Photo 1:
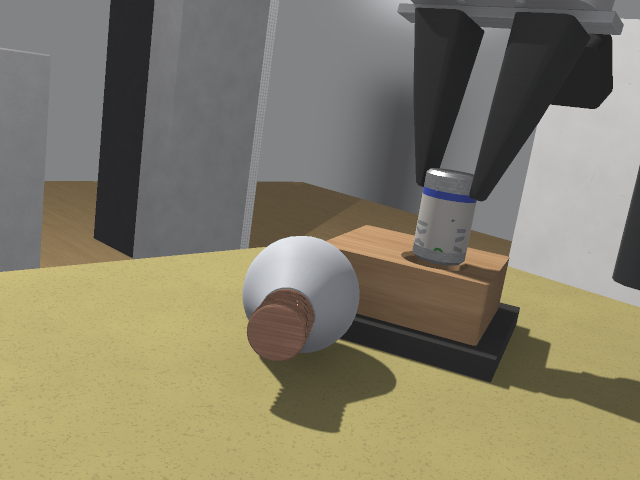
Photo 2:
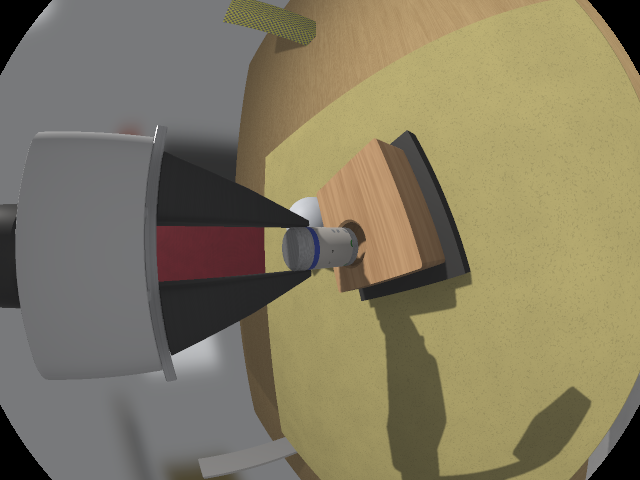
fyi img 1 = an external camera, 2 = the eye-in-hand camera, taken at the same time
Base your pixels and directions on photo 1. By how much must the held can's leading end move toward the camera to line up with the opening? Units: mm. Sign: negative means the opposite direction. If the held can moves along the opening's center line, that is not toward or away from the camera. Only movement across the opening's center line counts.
-1.4

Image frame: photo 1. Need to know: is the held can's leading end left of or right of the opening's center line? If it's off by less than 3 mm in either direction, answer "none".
none
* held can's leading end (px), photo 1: (437, 258)
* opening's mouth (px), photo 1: (434, 260)
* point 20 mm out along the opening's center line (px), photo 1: (441, 226)
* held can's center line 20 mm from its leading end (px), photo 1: (444, 224)
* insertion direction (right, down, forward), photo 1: [-0.14, 0.97, 0.22]
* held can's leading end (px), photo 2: (347, 246)
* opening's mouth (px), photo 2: (348, 244)
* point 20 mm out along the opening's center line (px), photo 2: (328, 244)
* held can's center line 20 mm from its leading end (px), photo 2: (326, 247)
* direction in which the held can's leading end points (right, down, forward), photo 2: [0.83, -0.02, 0.56]
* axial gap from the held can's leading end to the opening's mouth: 1.5 mm
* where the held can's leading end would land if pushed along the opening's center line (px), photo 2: (348, 246)
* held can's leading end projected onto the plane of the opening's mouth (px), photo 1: (437, 261)
